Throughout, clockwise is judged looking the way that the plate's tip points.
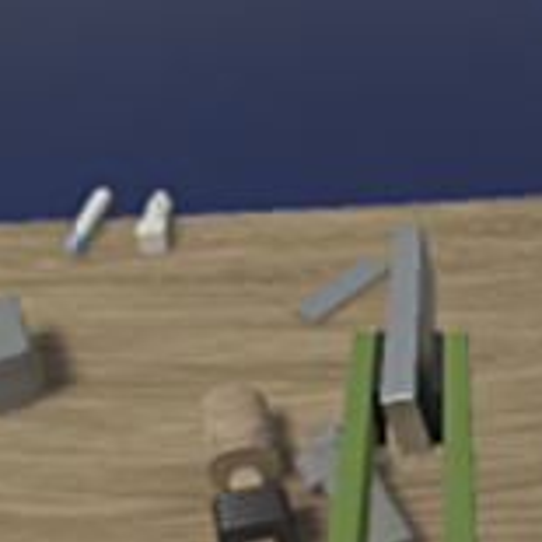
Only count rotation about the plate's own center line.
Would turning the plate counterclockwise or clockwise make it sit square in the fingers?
clockwise
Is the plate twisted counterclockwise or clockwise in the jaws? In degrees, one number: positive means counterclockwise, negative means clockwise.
12
